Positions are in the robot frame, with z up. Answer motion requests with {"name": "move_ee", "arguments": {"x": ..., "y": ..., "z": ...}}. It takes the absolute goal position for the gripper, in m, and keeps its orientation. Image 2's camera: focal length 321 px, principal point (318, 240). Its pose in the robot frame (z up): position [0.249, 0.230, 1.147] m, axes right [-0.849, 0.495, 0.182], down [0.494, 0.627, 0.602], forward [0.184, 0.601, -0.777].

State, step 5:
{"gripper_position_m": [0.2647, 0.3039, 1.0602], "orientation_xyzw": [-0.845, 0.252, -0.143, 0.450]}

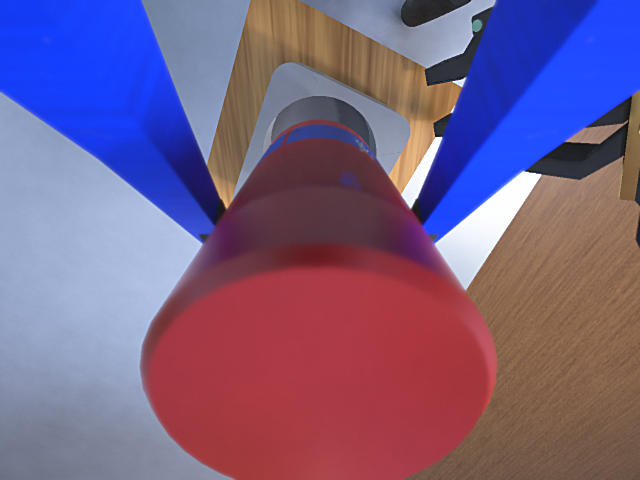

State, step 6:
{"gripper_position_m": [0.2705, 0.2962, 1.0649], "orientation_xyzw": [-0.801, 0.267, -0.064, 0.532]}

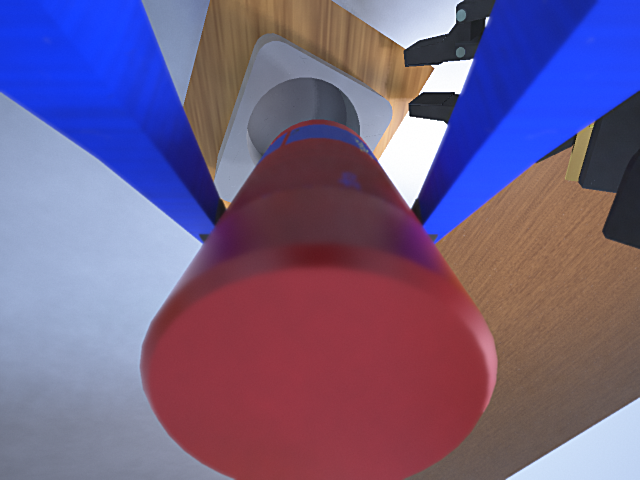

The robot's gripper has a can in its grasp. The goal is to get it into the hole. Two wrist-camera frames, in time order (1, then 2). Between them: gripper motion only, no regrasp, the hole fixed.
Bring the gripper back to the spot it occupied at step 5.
{"name": "move_ee", "arguments": {"x": 0.2647, "y": 0.3039, "z": 1.0602}}

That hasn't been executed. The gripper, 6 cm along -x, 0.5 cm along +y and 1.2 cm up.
{"name": "move_ee", "arguments": {"x": 0.2105, "y": 0.3012, "z": 1.0769}}
